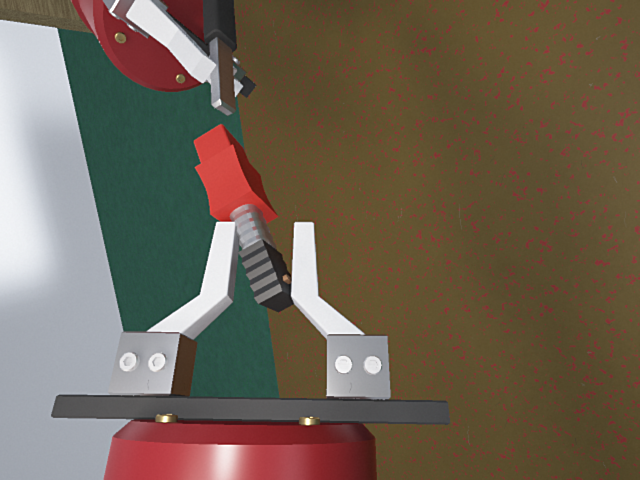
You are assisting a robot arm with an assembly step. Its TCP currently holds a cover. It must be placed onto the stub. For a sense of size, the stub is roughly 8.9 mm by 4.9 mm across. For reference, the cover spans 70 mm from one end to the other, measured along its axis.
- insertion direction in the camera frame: [-0.13, -0.93, 0.35]
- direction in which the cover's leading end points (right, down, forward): [-0.39, -0.81, 0.45]
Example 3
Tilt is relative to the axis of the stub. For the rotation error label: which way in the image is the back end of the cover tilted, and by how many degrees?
Right, 13°
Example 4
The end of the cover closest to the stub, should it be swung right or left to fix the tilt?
It should be swung right.
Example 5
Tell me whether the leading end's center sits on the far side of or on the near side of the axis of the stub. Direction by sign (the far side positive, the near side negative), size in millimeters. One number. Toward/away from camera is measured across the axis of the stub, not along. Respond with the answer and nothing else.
3.8
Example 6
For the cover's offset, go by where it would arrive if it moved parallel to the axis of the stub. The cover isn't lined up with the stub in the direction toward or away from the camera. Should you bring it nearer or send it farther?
Nearer
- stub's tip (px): (224, 110)
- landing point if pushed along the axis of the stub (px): (218, 116)
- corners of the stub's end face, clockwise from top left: (213, 107), (220, 103), (234, 113), (227, 117)
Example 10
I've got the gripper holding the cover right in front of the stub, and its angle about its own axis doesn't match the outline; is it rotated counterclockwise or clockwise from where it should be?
It's rotated 16° clockwise from where it should be.
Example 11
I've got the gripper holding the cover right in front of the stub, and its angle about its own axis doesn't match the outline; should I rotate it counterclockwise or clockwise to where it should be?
Rotate it 16° counterclockwise.
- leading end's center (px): (219, 144)
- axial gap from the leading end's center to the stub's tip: 13.6 mm
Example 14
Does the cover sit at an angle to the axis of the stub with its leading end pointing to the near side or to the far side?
far side
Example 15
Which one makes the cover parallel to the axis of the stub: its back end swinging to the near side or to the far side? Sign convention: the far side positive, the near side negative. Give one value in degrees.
11
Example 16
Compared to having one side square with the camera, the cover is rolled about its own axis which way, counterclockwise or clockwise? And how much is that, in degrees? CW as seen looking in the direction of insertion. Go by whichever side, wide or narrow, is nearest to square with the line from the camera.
18° counterclockwise
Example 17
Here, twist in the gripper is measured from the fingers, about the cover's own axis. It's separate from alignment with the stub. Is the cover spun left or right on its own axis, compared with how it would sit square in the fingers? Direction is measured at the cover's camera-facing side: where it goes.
left
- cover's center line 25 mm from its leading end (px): (237, 192)
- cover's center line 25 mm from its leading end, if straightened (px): (221, 201)
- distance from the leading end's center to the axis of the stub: 4.5 mm
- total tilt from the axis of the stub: 17°
